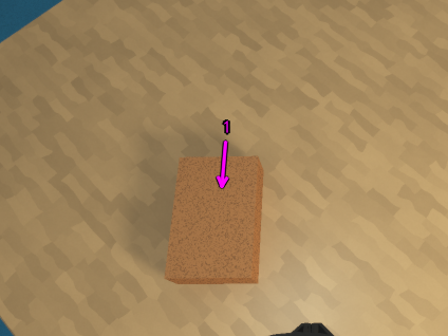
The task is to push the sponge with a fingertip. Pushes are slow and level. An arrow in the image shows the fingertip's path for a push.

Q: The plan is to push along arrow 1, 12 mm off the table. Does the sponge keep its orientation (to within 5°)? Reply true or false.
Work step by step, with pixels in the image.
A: The push goes from (225, 141) to (221, 186).
In the image, it goes mostly down.
The center of mass is at (218, 219).
The push's line passes through the center of mass.
Pushing down, through the center of mass, slides it with almost no turn.
Answer: true
